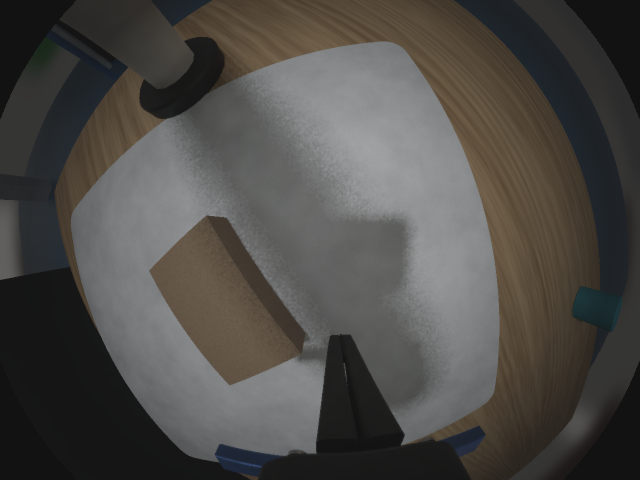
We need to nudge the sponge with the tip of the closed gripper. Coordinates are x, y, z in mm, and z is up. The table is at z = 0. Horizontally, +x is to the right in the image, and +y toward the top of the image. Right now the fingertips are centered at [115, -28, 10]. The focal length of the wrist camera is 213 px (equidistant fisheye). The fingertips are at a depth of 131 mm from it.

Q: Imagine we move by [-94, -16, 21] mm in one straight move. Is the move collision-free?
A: No.

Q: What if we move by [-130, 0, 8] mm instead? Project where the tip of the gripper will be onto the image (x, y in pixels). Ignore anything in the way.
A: [168, 324]

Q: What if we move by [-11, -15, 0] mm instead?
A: [324, 356]

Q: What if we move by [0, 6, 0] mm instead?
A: [340, 329]
